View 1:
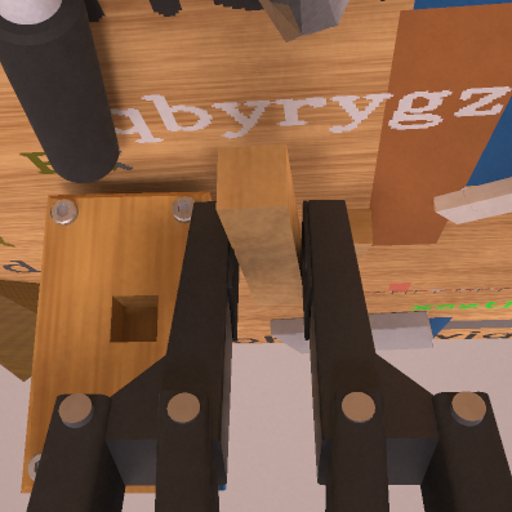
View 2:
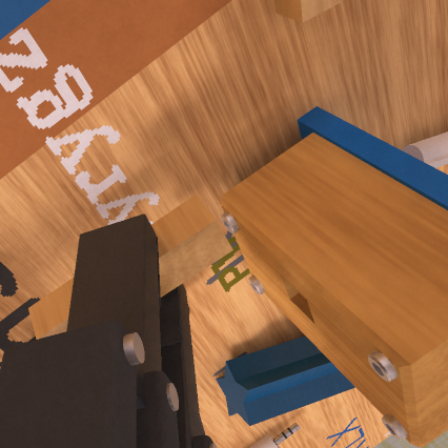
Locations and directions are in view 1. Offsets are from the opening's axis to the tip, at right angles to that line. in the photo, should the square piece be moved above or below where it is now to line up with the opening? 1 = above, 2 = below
2
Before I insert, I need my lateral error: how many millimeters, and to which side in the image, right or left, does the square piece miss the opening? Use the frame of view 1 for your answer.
34.7 mm, right
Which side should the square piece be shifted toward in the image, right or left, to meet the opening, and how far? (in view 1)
Left, 34.7 mm
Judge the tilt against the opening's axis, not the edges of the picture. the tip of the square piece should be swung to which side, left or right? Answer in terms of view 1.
left
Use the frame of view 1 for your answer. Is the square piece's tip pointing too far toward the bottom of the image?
Yes
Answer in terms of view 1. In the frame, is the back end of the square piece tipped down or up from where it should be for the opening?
up
